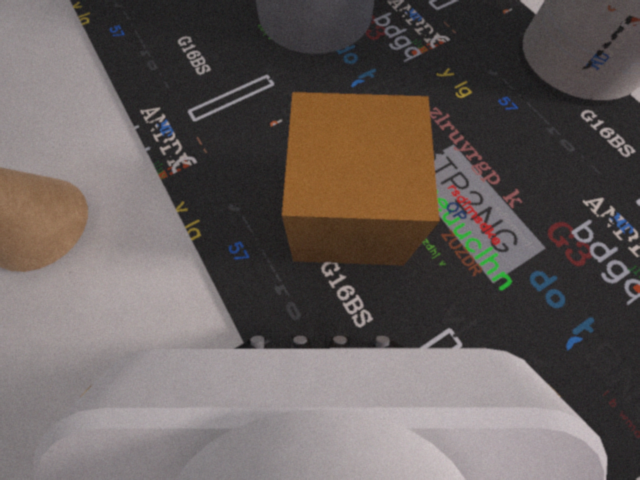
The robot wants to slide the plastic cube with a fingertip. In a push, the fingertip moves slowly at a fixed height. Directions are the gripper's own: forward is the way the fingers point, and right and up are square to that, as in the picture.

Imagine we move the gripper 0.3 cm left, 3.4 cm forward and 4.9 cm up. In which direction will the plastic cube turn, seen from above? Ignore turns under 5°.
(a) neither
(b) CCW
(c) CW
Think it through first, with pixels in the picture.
The push goes from (320, 336) to (312, 208).
In the picture, it goes mostly up.
The center of mass is at (353, 187). Projected to the push's height, it's at (351, 200).
The push's line passes left of the center of mass.
Pushing up, left of the center of mass, turns it clockwise.
Answer: c
